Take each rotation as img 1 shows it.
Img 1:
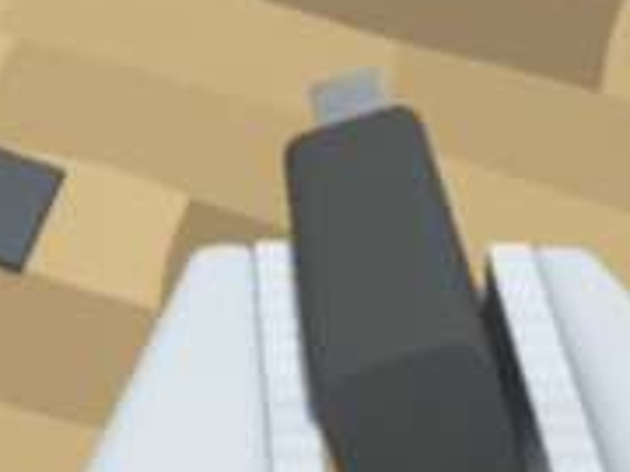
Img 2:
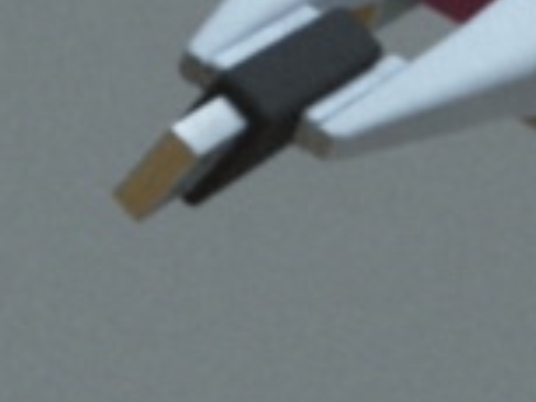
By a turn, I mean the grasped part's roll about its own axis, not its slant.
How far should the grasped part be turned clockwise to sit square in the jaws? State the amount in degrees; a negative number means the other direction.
19
